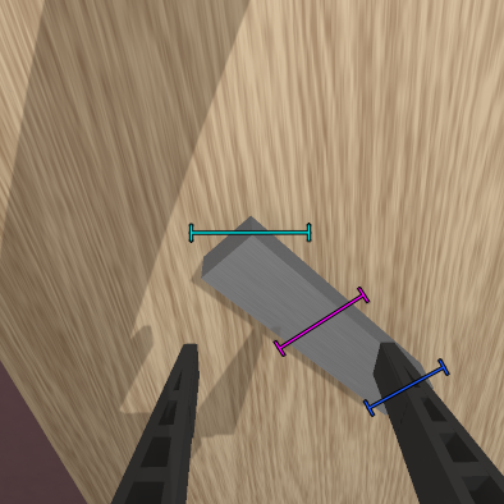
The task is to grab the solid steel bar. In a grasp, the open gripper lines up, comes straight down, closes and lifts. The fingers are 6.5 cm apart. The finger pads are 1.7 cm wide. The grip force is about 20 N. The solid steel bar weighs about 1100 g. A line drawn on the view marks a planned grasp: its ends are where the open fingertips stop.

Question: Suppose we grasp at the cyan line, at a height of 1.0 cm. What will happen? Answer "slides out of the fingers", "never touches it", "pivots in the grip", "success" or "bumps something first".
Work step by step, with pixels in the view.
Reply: Open fingertips: (191, 232) and (308, 232)
Way in: clear.
The fingers overlap it by 1.0 cm from their tips.
They meet a corner or a slope.
That's too steep for friction to hold.
Answer: slides out of the fingers
